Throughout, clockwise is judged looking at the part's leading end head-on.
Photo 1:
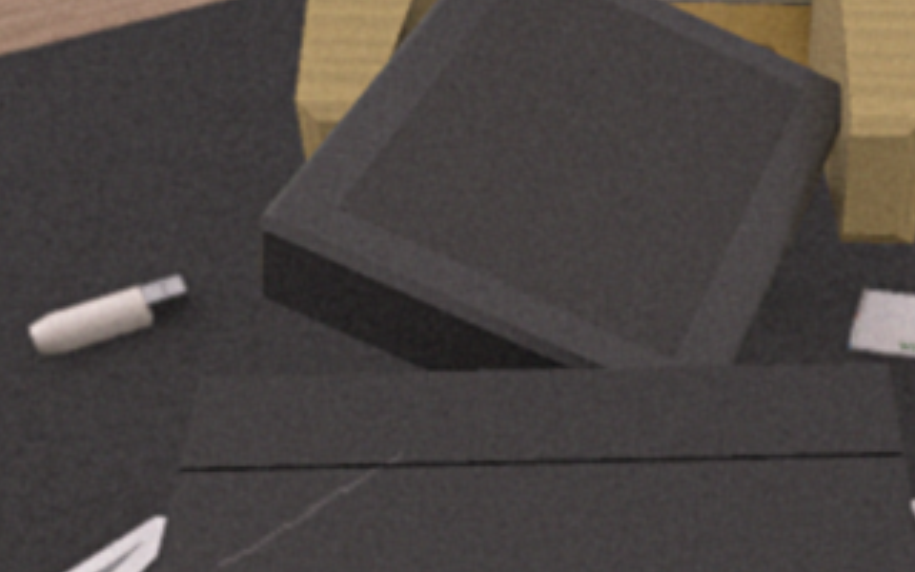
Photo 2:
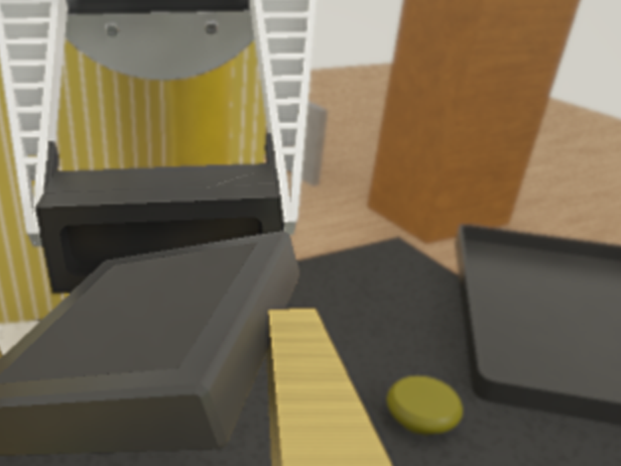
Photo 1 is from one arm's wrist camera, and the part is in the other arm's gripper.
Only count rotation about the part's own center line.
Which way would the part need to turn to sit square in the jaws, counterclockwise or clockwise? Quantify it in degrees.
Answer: Counterclockwise, 16 degrees
